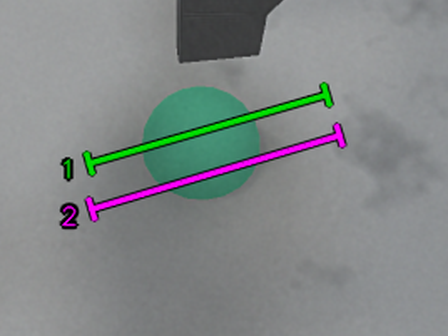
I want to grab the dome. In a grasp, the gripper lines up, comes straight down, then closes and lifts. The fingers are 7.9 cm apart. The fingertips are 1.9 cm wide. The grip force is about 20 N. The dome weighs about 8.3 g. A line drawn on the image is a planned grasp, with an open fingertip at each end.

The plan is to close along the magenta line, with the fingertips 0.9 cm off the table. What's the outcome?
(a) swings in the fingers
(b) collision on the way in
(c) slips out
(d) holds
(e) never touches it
c
